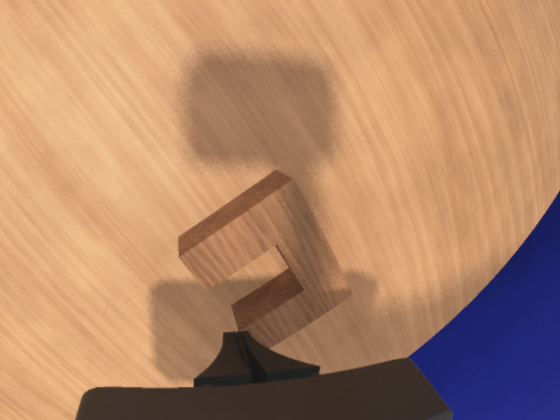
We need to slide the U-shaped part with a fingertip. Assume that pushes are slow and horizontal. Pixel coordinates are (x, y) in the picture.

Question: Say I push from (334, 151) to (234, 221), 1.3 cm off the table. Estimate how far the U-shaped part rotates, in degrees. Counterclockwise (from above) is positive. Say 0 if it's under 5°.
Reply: 40
